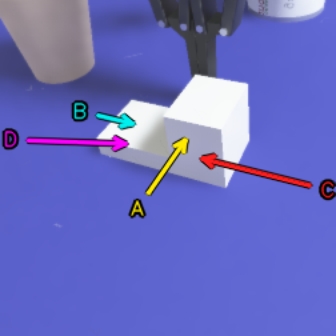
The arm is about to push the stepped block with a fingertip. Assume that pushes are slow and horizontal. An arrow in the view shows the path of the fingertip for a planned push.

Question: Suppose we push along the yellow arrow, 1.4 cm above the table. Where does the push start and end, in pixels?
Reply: From (148, 193) to (185, 140)

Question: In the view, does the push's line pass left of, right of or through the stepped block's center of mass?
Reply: Through it

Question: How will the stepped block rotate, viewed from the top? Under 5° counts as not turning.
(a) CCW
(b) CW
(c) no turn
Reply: c
